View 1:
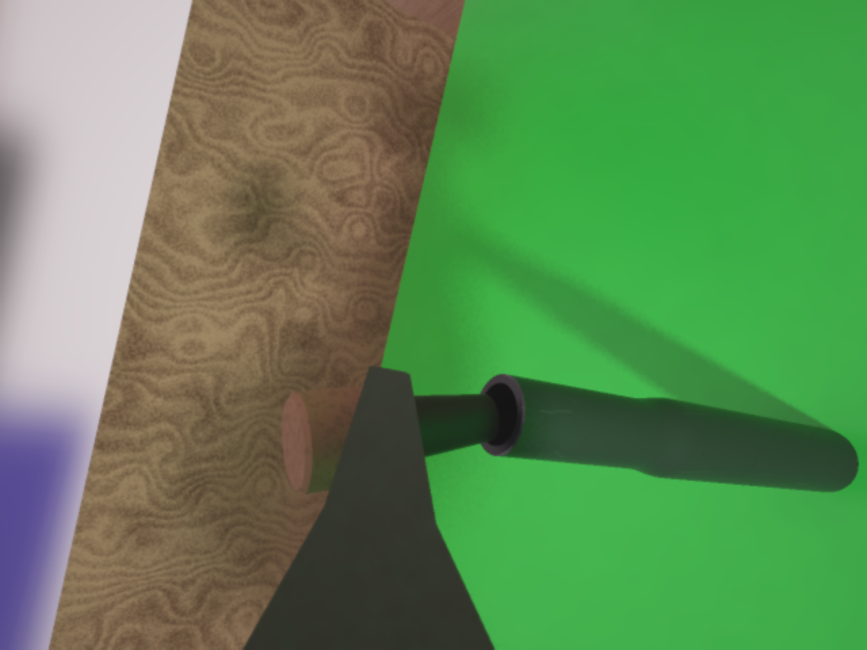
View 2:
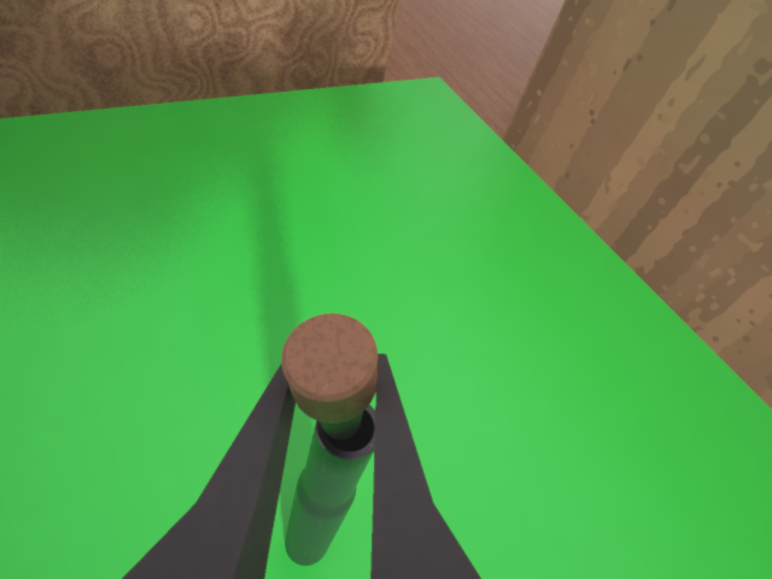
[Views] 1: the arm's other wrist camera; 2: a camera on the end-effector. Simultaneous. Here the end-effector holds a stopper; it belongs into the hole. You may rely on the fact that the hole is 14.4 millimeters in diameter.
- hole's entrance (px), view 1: (497, 414)
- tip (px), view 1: (485, 417)
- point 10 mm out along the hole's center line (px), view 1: (460, 409)
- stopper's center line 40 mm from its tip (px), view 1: (314, 440)
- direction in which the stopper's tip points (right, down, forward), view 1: [0.88, -0.03, 0.48]
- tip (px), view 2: (341, 419)
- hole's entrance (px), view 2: (349, 426)
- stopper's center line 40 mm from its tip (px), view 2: (331, 361)
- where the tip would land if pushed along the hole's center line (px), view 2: (340, 421)
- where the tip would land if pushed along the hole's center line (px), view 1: (490, 418)

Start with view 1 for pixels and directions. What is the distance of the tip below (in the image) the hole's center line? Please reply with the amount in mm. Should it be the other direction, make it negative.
1.1

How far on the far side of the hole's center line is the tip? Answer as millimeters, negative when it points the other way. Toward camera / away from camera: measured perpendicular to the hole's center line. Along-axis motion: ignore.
2.4

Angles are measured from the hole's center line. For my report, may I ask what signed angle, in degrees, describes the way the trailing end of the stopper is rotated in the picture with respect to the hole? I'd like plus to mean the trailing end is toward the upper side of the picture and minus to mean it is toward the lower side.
-13°

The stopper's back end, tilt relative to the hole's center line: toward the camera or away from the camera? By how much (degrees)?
away, 1°

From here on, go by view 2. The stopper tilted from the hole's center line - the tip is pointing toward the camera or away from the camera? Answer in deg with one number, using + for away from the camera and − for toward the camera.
10

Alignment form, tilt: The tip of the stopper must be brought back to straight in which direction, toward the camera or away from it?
The tip must be brought back 10° toward the camera.
